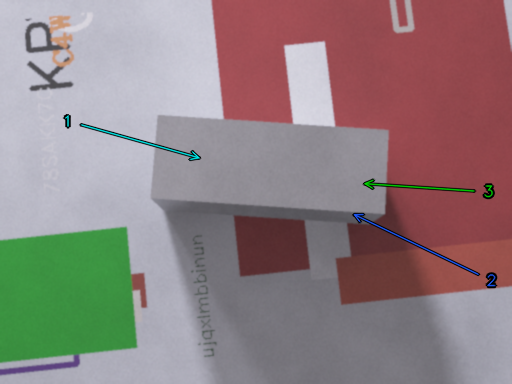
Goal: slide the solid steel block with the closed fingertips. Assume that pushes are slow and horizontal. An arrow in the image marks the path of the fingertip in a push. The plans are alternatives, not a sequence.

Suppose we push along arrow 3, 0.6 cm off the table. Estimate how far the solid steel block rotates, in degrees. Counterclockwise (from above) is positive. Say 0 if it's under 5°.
0

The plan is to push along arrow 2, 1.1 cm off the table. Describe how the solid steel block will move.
It slides along with almost no turn.
